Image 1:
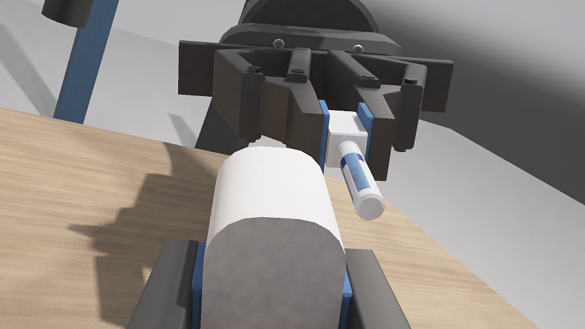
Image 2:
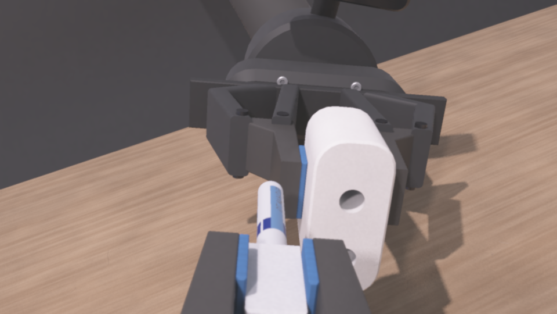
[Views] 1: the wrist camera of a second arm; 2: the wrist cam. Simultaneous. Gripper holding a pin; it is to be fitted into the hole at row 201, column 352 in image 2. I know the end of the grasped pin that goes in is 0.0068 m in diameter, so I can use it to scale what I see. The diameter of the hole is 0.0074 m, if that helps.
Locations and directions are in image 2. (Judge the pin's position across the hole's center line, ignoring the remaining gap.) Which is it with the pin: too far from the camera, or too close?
Too close to the camera, 9.4 mm.
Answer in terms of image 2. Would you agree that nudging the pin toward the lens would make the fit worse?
Yes
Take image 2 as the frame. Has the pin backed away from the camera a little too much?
No
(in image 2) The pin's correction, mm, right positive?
21.8 mm
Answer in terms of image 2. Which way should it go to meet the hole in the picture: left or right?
Right
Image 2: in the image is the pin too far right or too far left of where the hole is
too far left
